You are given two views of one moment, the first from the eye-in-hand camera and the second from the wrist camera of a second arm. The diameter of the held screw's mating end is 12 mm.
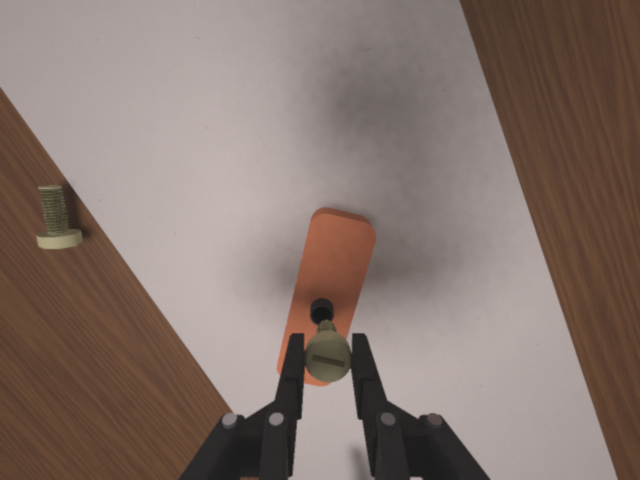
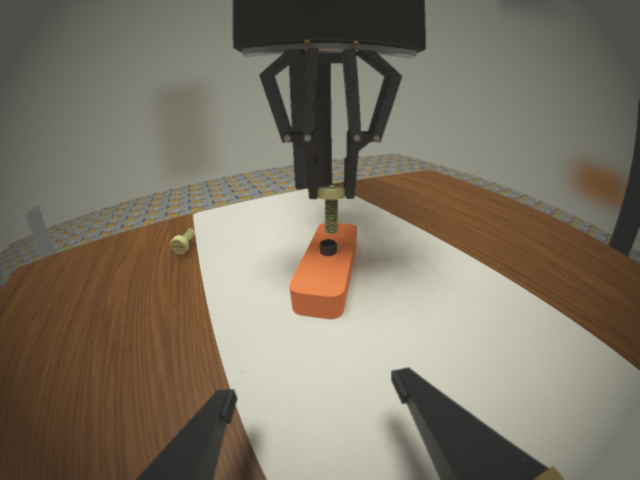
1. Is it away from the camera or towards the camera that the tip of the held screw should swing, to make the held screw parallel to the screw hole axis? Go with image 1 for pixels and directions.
Towards
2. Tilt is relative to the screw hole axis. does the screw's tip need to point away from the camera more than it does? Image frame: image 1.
no
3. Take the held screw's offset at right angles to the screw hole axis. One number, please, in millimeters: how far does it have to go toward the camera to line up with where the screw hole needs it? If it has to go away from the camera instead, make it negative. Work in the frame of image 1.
+2.8 mm
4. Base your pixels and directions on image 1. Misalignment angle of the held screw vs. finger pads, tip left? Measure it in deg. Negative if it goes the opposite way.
0
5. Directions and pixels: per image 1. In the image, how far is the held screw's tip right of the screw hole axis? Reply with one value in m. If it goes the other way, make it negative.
0.0029
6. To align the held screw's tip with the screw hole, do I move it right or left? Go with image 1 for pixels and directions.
Left
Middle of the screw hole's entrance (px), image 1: (321, 315)
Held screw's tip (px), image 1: (326, 329)
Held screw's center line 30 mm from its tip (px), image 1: (327, 352)
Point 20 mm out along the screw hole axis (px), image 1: (321, 333)
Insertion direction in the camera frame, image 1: [0.02, -0.27, 0.96]
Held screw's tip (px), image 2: (331, 232)
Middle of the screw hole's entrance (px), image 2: (328, 242)
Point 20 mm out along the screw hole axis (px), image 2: (327, 222)
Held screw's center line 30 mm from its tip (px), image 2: (331, 198)
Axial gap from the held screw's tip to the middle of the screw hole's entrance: 0.0114 m
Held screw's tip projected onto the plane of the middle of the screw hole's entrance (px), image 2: (331, 244)
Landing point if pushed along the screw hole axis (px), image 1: (326, 319)
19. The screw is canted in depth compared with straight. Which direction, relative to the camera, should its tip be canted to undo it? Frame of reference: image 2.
Away from the camera
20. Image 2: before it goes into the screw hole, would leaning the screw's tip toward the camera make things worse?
yes
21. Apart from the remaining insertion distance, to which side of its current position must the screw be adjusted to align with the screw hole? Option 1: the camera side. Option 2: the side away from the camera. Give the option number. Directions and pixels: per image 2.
2
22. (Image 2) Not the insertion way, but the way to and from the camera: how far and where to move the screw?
2.7 mm farther from the camera
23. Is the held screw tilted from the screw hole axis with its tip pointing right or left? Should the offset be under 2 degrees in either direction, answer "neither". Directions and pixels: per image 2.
neither
